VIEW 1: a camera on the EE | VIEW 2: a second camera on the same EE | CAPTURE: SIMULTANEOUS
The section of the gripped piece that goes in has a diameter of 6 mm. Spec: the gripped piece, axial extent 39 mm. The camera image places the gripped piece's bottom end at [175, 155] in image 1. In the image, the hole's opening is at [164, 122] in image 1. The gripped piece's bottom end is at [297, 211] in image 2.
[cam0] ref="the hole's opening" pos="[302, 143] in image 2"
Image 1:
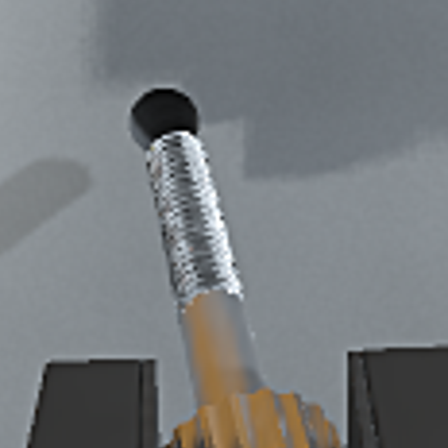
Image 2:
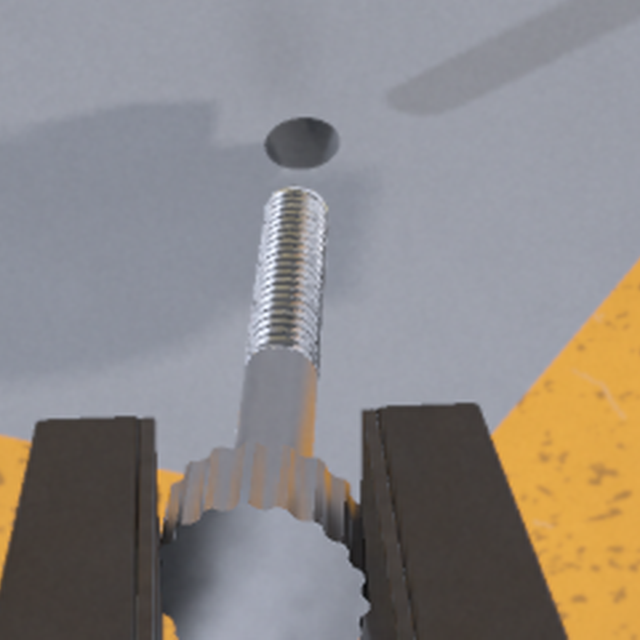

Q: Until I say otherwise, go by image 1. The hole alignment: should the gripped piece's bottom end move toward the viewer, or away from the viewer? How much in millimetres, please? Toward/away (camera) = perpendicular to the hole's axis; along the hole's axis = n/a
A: 0.1 mm away
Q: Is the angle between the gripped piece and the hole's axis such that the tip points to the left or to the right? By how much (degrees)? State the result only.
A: 9.3° left
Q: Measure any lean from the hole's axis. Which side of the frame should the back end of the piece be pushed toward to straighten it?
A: Left
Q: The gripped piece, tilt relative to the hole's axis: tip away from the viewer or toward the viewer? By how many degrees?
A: 14.7° toward
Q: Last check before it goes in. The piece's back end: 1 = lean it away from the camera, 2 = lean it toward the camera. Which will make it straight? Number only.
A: 2
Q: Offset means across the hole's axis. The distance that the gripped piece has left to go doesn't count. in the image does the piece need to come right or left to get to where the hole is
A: left
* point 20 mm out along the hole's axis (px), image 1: [162, 220]
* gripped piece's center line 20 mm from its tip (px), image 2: [281, 376]
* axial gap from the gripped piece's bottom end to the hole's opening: 7.6 mm
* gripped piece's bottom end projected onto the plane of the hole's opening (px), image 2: [290, 144]
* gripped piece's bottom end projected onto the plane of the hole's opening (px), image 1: [175, 121]
